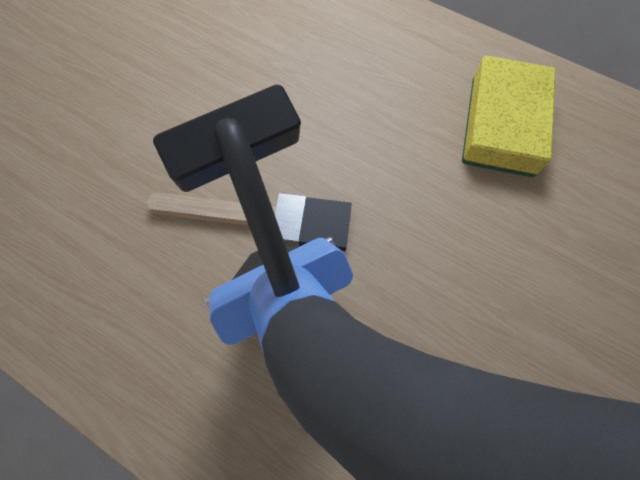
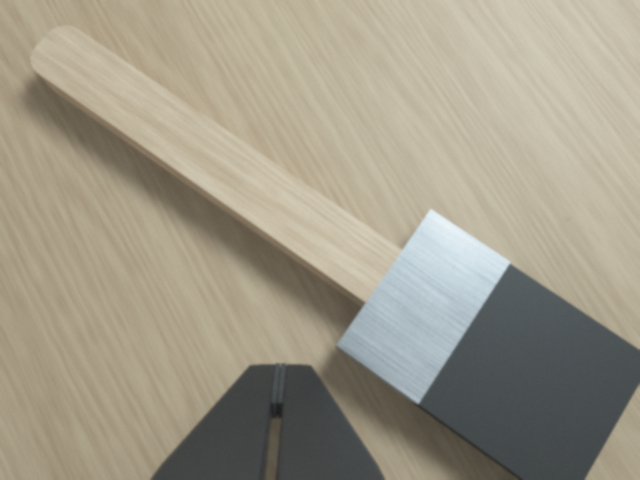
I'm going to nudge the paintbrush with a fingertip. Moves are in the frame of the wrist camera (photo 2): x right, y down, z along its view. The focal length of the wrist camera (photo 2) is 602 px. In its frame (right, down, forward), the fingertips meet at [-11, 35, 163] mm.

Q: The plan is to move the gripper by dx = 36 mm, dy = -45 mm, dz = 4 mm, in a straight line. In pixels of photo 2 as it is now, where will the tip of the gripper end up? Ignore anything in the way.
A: [411, 204]

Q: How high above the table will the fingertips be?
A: 15 mm

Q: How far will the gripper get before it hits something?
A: About 10 mm

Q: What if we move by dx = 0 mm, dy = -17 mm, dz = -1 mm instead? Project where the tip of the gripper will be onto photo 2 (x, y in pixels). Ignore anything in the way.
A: [280, 306]
